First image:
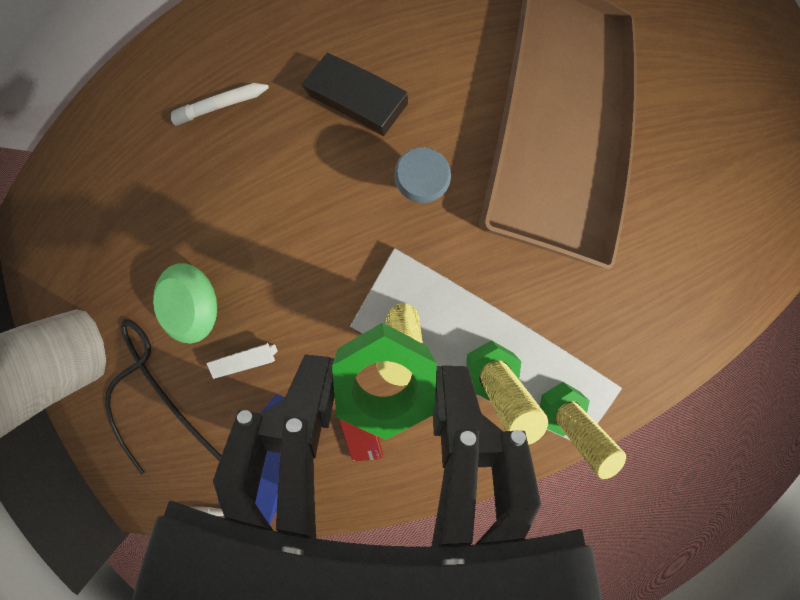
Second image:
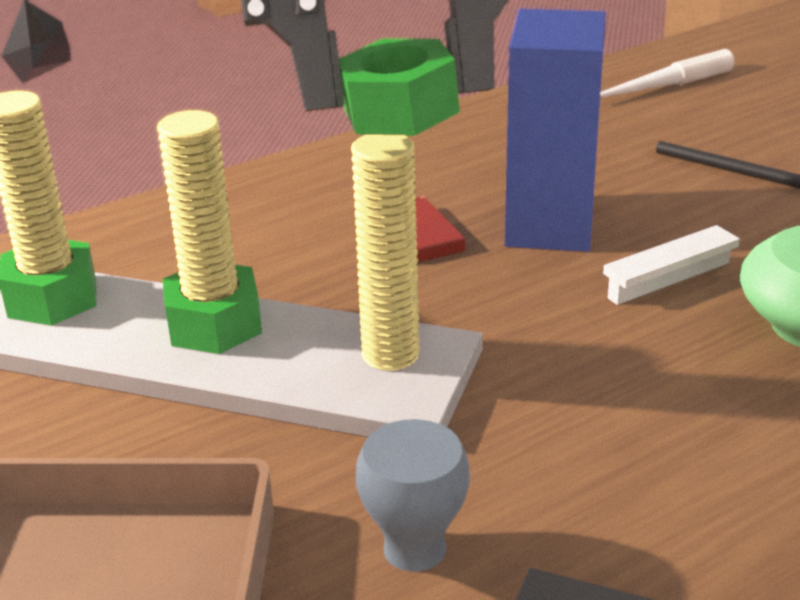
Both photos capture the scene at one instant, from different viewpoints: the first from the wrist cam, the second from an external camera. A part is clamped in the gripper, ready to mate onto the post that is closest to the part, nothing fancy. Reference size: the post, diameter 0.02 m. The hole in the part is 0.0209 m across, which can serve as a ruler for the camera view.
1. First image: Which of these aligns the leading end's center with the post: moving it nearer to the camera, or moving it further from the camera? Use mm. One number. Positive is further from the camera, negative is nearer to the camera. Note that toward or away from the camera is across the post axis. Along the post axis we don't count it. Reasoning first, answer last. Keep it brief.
The first image: leading end at x=383, y=371, post at x=400, y=364
The second image: leading end at x=401, y=112, post at x=382, y=144
Let g be the gap along the axis, d the offset away from the first image's camera, and s the offset to the right in the first image
s ≈ -6.0 mm
In the first image it looks 3.0 mm out along the axis: 0.36 g + 0.93 d + 0.06 s = 3.0
In the second image it looks 9.6 mm out along the axis: 0.91 g + 0.42 d - 0.03 s = 9.6
Solving: g = 10.6 mm, d = -0.5 mm
Answer: 0.5

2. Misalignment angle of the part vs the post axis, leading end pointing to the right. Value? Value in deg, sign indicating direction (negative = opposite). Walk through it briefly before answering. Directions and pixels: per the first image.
Leading end at x=383, y=371
10 mm back along its center line: x=384, y=382
If it were straight, that would be at x=381, y=382
The difference has a component of 3.1 px to the right
At about 3.0 px/mm, that's 3.1 / 3.0 = 1.0 mm
Its back end leans asin(1.0 / 10) = 6° that way, so its leading end points to the left
Answer: -6

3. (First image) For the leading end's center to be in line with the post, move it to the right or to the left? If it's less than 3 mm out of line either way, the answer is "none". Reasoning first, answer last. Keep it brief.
Leading end at x=383, y=371, post at x=400, y=364
Gap along the axis ≈ 10.6 mm
Pushed straight on, it lands at x=385, y=360
Its miss has a component of 15.4 px to the left
Scale that way ≈ 2.54 px/mm
Offset = 15.4 / 2.54 = 6.1 mm
Answer: right
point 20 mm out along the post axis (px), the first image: x=399, y=385
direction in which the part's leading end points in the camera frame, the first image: [-0.07, -0.16, 0.98]
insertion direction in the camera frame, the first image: [0.03, -0.15, 0.99]
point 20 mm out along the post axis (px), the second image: x=380, y=83
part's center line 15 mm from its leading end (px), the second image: x=395, y=65
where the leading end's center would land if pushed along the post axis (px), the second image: x=402, y=144

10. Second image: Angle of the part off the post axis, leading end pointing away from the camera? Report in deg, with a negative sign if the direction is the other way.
1

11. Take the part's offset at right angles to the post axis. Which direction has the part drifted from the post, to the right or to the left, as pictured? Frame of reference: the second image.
It has drifted to the right.

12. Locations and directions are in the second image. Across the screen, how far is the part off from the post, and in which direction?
6.1 mm to the right
